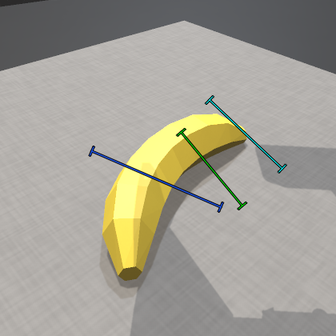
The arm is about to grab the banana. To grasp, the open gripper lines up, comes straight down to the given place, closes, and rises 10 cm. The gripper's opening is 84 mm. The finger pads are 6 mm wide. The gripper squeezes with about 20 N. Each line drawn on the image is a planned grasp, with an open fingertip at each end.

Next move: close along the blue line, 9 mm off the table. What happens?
It's held firmly, and lifts cleanly.
